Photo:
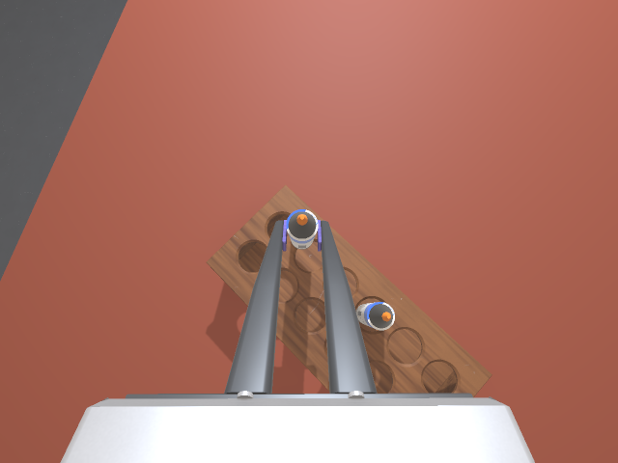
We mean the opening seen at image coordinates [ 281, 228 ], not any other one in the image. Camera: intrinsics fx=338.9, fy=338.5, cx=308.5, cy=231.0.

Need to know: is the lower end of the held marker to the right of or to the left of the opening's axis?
Right

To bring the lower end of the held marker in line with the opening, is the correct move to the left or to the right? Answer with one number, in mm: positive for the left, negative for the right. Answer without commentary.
15.9

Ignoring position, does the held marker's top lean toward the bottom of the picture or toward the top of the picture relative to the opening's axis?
Down

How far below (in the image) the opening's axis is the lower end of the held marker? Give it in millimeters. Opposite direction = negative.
8.7

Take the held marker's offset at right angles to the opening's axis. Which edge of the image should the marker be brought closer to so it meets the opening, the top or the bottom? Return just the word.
top

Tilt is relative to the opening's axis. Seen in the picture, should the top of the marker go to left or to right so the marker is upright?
left

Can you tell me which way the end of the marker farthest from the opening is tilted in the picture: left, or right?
Right

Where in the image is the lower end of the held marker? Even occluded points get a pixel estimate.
(302, 238)

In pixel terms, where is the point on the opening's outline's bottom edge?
(281, 243)

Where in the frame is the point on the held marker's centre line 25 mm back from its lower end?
(302, 235)

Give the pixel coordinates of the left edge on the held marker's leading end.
(292, 238)

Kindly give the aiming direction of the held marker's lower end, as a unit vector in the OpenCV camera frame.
[-0.02, 0.11, 0.99]

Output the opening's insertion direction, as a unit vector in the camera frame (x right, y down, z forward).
[0.05, 0.22, 0.97]

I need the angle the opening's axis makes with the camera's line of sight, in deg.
15

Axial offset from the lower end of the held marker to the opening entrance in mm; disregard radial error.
Unclear from this far: probably 0 to 11 mm. A closer look would help.

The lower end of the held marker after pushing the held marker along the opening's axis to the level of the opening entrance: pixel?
(302, 238)
